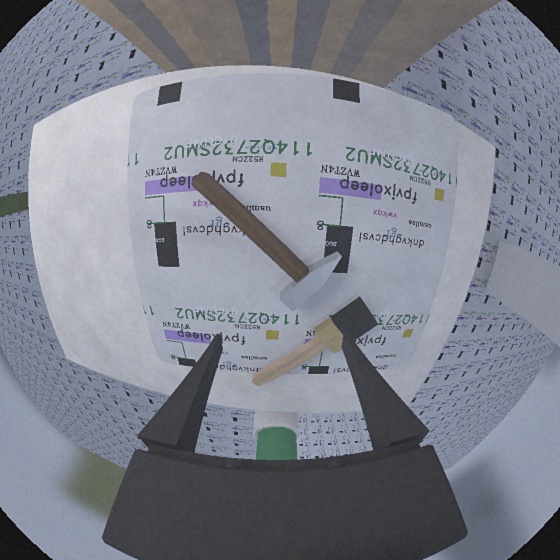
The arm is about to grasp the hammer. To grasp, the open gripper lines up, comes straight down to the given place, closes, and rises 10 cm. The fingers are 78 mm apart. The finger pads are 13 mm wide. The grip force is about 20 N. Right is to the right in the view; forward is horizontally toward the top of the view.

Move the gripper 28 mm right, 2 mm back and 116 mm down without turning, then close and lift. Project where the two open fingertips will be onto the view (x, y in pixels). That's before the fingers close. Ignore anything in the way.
[271, 278] and [341, 277]

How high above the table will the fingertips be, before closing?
9 mm

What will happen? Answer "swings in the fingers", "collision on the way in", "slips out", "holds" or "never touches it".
holds

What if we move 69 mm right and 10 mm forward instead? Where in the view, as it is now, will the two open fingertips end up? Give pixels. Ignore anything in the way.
[331, 328] and [432, 320]

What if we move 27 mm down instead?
[229, 319] and [334, 317]
